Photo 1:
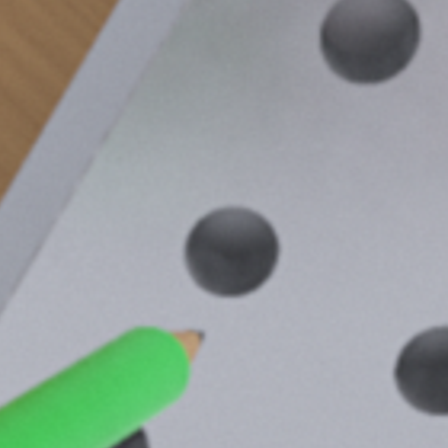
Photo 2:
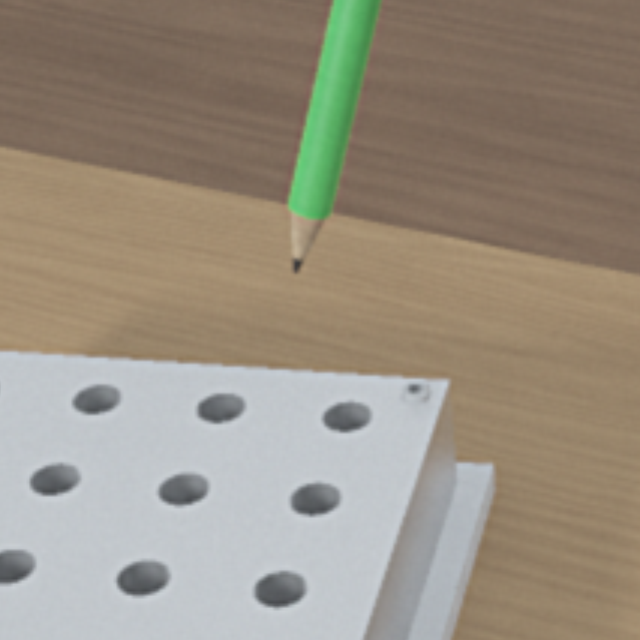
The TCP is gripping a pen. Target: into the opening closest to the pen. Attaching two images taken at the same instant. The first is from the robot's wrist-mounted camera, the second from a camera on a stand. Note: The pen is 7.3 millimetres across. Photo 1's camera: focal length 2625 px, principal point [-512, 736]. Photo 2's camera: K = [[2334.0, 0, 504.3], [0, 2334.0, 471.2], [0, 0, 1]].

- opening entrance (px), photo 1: [231, 252]
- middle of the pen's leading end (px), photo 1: [201, 334]
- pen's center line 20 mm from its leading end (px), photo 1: [110, 392]
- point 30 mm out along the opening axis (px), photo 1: [220, 318]
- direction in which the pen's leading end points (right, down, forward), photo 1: [0.57, -0.35, 0.74]
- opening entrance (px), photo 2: [315, 499]
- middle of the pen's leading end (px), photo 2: [295, 272]
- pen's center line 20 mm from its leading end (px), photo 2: [319, 165]
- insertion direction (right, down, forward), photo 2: [0.05, 0.78, 0.62]
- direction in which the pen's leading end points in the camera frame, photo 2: [-0.25, 0.83, 0.51]
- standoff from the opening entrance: 51.9 mm
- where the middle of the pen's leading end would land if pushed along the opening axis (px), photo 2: [326, 509]
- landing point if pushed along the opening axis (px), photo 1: [223, 216]

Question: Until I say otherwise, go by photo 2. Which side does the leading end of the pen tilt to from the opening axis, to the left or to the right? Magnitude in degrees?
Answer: 18 degrees left

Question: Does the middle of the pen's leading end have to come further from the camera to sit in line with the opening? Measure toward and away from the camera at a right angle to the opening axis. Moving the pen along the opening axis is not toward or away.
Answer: yes

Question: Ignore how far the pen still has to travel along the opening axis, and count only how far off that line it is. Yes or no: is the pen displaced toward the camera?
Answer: Yes

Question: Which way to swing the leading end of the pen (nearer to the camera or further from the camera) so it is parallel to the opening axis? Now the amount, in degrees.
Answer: 5 degrees further

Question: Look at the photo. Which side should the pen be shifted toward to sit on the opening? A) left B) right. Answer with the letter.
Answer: A

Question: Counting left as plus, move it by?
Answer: 1.7 mm

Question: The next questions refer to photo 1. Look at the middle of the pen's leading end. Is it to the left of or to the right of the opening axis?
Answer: left

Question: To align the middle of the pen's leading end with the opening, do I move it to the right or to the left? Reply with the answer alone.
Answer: right
